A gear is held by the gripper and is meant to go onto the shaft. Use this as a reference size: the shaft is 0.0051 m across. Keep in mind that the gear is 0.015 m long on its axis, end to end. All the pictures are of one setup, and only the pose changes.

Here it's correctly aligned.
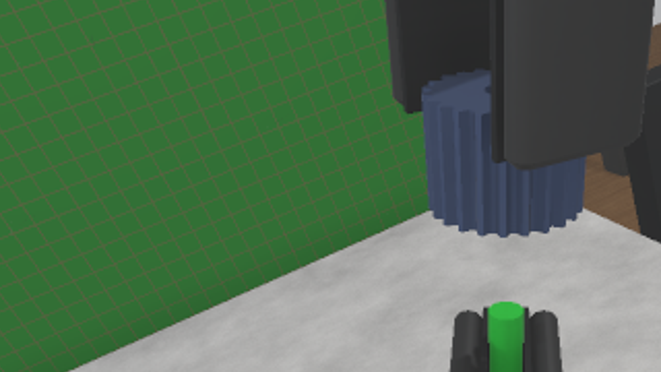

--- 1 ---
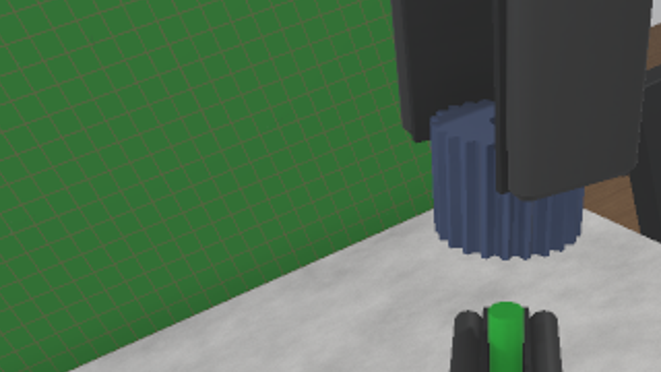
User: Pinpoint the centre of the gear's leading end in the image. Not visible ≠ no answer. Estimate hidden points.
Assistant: (508, 227)

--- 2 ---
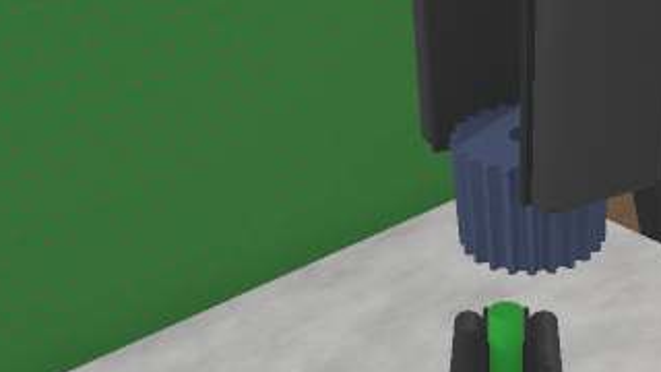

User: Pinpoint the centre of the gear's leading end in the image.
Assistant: (532, 233)

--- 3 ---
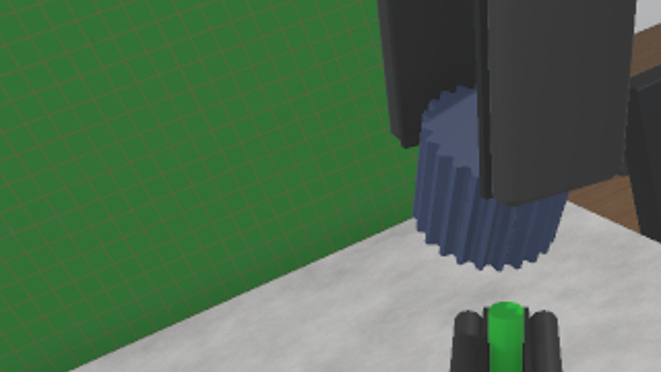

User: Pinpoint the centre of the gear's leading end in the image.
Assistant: (484, 218)

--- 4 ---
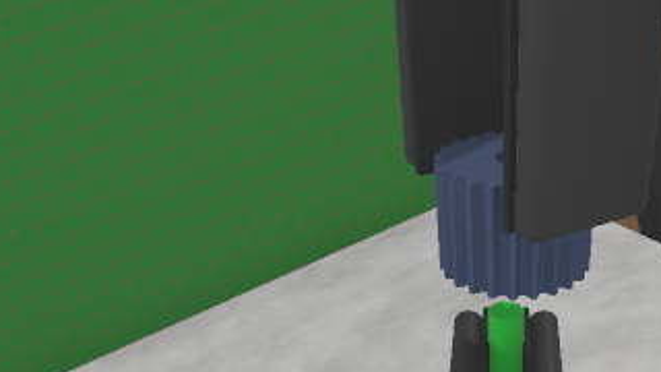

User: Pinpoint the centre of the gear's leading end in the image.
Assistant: (514, 262)

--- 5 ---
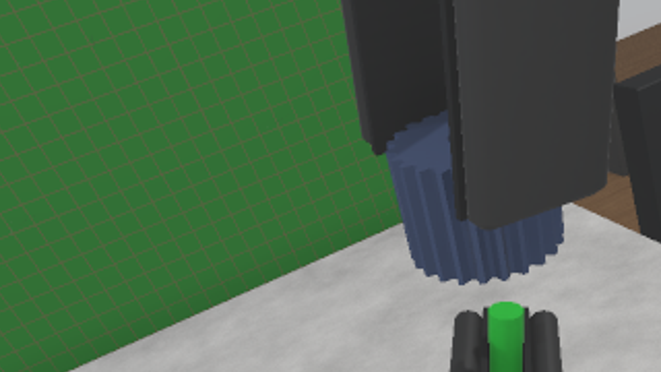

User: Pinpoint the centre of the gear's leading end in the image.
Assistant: (487, 242)

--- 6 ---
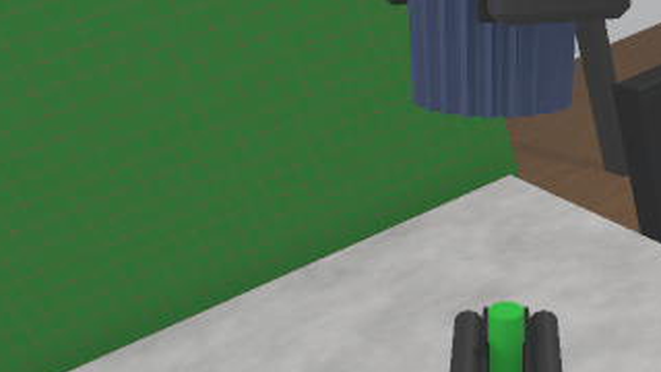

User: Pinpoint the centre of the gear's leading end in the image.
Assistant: (492, 100)

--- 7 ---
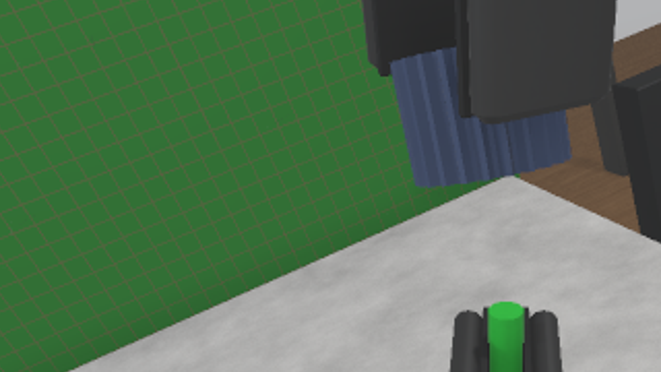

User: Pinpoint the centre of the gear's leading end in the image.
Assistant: (493, 170)
